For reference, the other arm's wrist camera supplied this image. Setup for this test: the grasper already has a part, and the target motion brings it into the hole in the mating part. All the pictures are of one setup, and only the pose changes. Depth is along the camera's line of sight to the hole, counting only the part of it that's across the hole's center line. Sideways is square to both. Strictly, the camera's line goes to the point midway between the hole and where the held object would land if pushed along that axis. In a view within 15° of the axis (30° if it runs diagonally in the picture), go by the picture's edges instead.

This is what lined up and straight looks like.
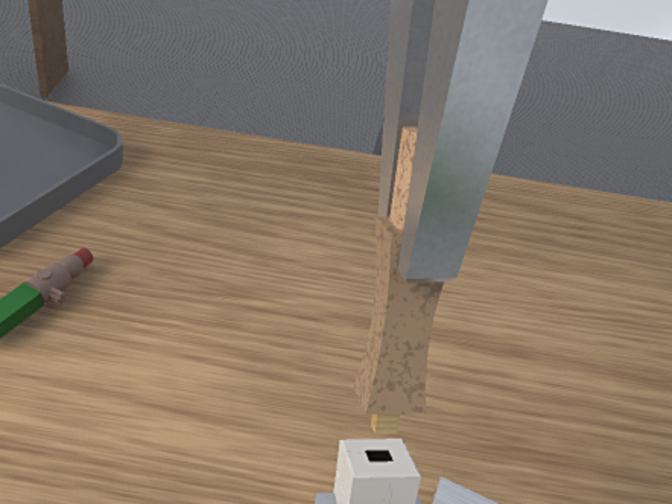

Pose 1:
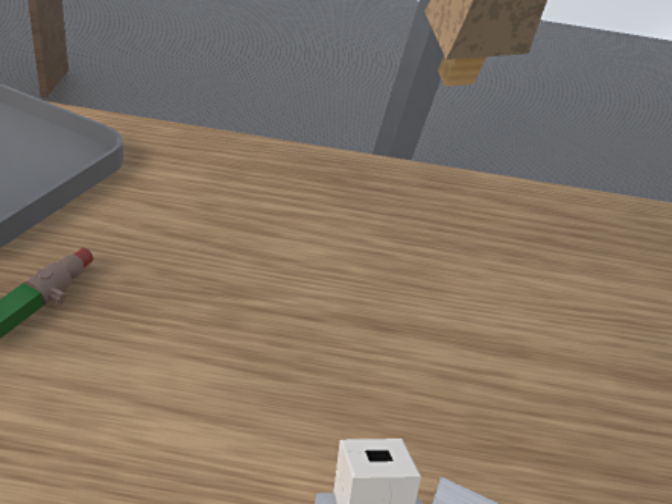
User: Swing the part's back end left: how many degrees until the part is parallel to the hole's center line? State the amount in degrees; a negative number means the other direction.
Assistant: 12
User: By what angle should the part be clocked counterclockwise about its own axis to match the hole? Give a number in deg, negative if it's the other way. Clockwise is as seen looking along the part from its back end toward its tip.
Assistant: -7
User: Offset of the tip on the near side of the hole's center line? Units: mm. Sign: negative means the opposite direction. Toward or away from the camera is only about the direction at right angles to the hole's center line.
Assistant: 0.8

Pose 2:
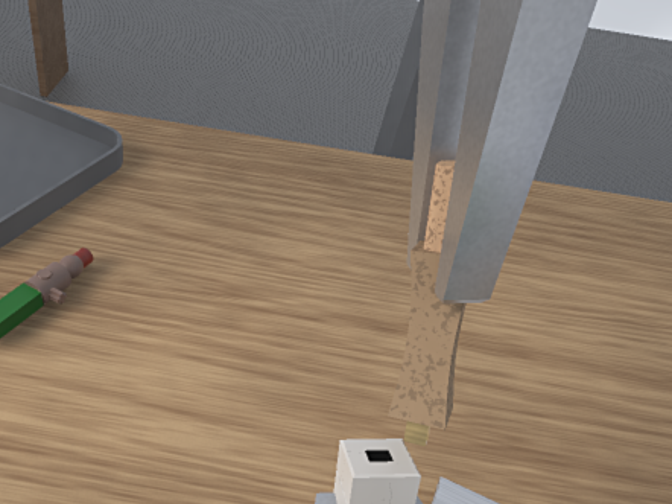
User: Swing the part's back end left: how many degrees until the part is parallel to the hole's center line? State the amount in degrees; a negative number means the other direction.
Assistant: -1
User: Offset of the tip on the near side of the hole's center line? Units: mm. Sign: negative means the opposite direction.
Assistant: -6.9

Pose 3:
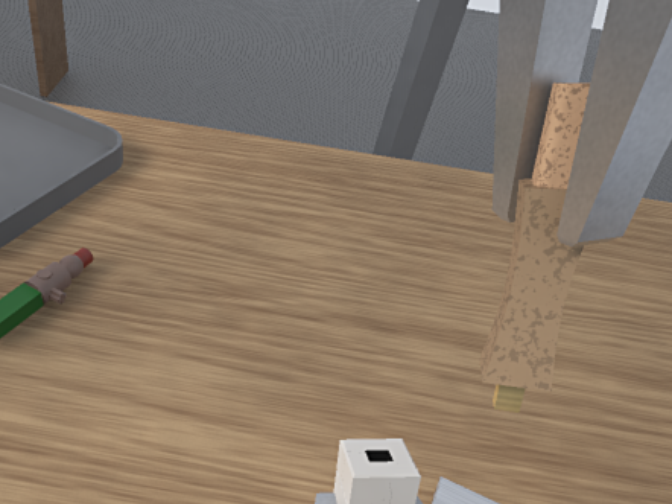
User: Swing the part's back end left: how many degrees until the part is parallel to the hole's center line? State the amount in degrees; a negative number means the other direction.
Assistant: -1

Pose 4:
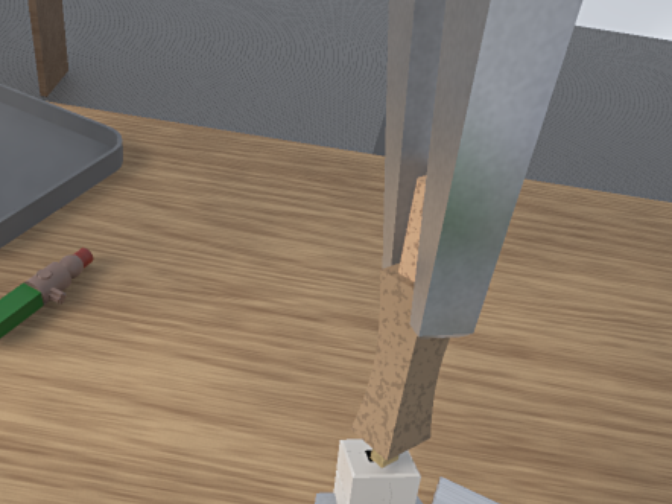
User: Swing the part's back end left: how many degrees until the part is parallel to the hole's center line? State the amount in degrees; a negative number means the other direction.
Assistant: 3
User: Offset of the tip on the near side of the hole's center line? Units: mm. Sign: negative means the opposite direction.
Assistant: 2.8

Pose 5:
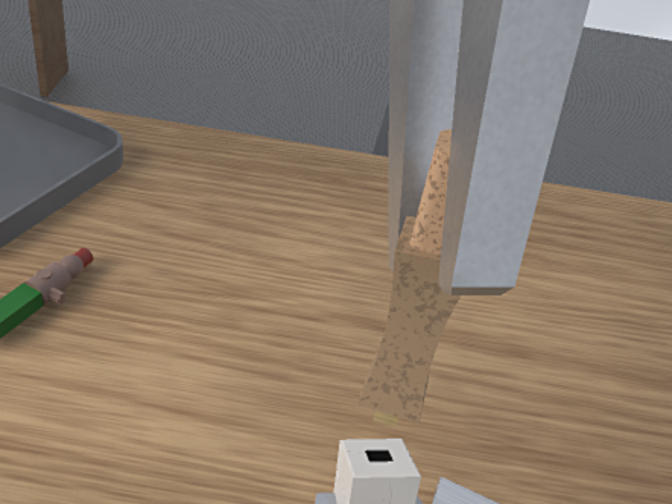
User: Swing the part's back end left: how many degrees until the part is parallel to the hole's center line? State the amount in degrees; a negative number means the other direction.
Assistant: 5
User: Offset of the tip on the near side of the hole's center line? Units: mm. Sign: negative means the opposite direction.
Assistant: 0.2

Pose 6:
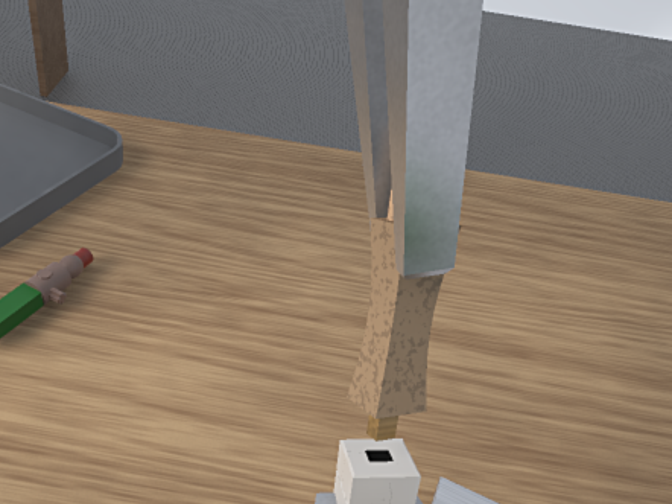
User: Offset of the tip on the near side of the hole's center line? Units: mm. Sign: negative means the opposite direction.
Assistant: 2.2

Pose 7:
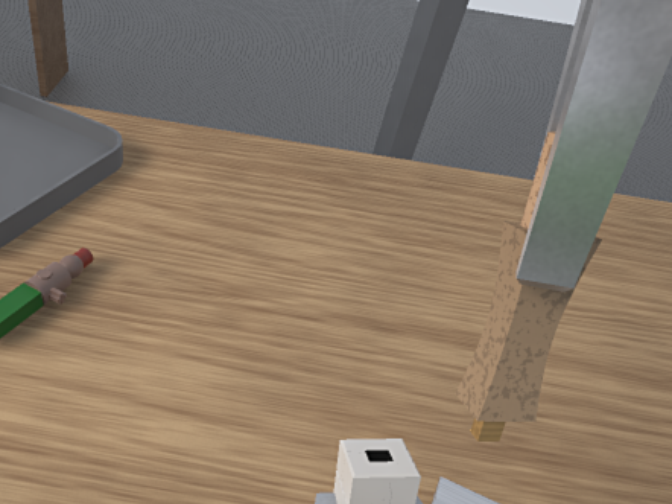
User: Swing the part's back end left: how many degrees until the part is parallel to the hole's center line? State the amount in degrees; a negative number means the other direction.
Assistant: 2
